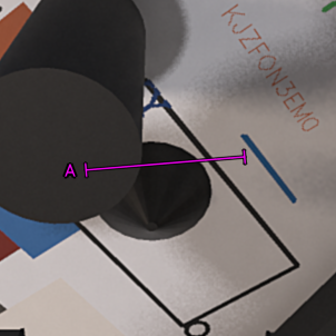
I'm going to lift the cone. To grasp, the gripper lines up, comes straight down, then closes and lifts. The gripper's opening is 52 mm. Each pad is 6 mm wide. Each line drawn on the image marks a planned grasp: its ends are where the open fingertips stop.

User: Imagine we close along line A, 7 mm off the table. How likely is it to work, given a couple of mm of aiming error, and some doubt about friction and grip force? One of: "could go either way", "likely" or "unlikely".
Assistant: unlikely
